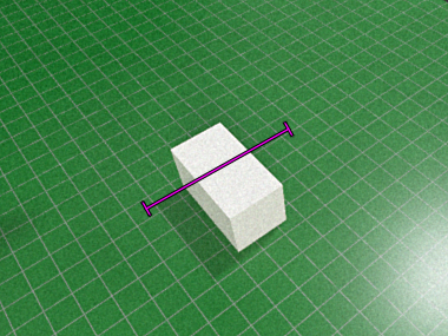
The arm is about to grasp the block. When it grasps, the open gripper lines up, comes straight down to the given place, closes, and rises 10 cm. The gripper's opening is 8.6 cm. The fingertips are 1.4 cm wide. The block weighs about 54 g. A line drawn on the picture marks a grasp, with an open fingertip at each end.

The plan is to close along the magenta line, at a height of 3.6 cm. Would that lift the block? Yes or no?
No
